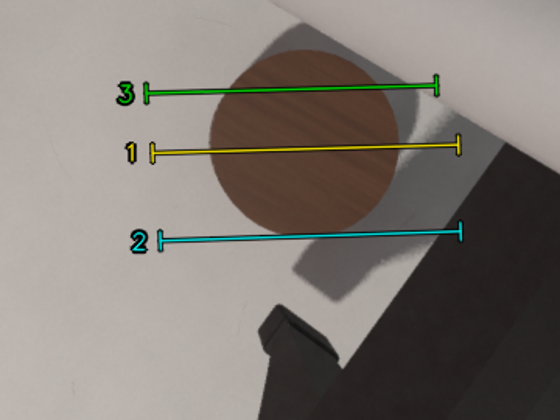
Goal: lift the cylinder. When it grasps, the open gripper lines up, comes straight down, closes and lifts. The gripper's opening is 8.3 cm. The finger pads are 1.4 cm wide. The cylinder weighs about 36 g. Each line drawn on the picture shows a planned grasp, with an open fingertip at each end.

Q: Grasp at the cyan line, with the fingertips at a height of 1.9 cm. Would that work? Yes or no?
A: No
